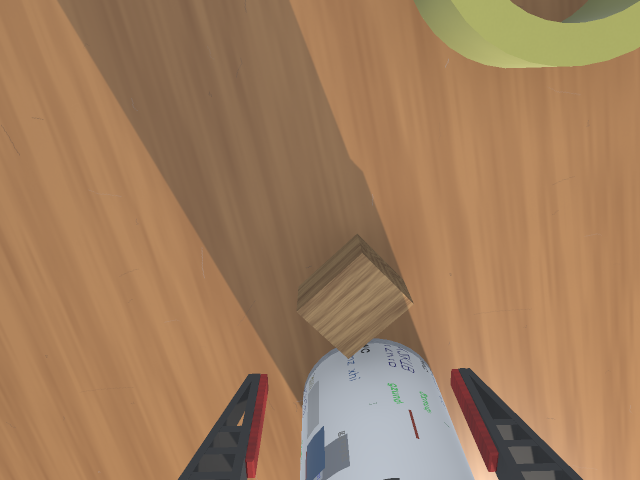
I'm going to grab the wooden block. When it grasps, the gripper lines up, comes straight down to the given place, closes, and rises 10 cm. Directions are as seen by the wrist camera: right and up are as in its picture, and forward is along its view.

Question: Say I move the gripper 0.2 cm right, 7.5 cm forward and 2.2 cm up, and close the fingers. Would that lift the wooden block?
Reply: Yes

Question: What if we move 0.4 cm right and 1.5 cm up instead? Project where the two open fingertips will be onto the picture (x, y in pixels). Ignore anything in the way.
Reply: [279, 335] and [461, 331]

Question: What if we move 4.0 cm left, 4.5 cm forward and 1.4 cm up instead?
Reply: [186, 317] and [329, 314]

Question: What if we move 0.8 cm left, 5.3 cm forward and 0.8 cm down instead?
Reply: [261, 363] and [400, 360]

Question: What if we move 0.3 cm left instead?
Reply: [260, 381] and [443, 376]
